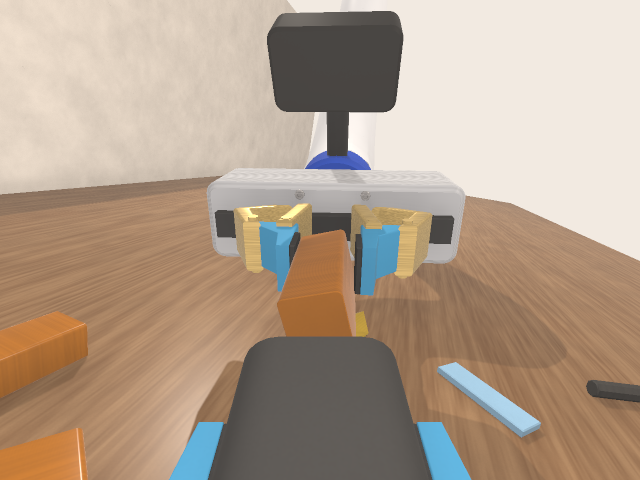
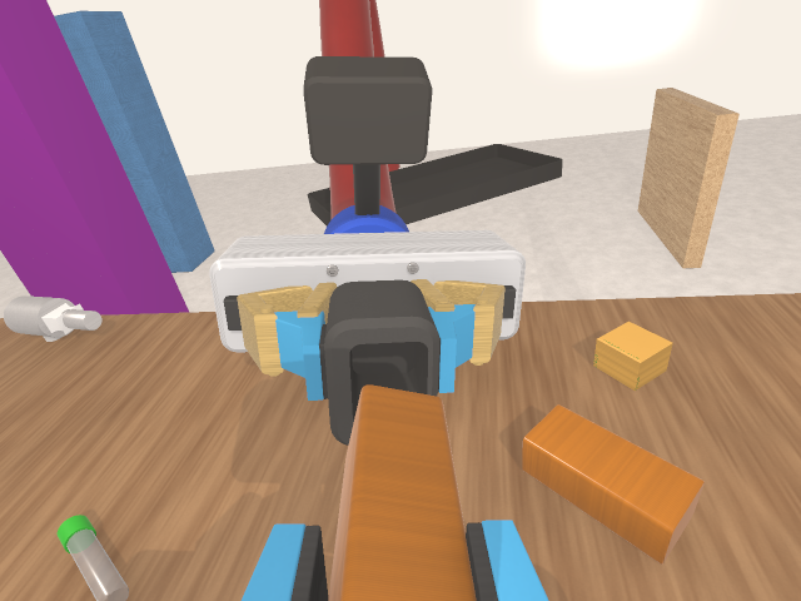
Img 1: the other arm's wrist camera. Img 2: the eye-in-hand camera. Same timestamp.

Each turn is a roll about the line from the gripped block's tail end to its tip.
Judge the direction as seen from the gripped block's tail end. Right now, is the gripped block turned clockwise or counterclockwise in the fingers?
Clockwise
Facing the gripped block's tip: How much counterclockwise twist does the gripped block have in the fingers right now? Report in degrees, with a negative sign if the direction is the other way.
13
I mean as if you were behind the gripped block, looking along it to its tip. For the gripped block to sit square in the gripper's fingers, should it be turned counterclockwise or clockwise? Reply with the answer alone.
Counterclockwise
